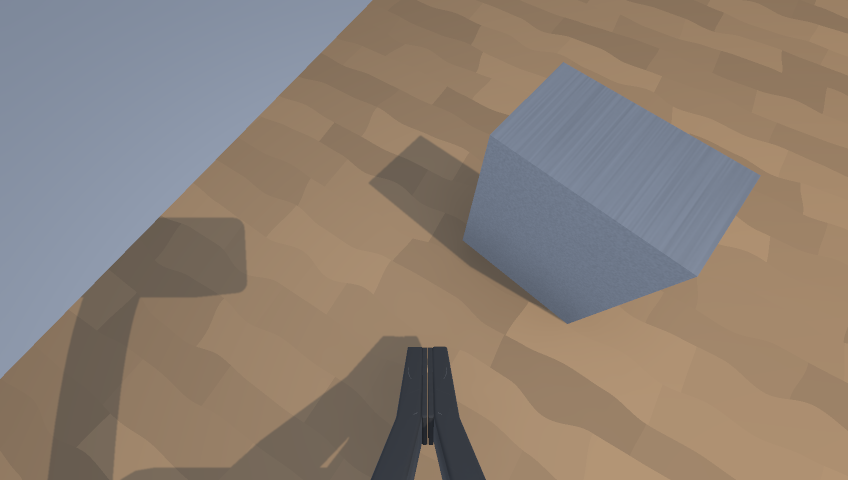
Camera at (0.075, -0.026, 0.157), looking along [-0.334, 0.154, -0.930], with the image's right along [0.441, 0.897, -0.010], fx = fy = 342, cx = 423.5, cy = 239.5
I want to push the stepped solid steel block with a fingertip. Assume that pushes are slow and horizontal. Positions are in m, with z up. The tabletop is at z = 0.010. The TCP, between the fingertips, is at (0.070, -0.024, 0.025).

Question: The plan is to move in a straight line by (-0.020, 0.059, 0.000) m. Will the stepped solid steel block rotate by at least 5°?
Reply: No.
